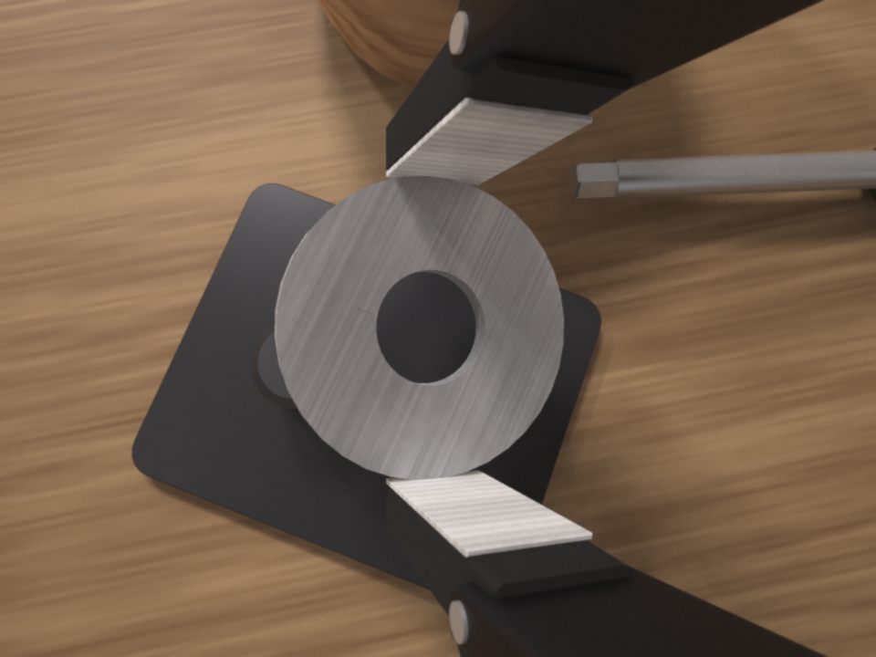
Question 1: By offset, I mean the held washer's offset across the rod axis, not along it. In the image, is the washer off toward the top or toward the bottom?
Top

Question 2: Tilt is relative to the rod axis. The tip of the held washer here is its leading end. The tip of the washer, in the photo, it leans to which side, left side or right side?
left

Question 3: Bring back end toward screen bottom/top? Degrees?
Toward screen top, 10°

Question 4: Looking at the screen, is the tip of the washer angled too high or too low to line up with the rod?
Too high

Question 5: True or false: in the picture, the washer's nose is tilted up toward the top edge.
True

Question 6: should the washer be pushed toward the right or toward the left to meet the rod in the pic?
toward the left
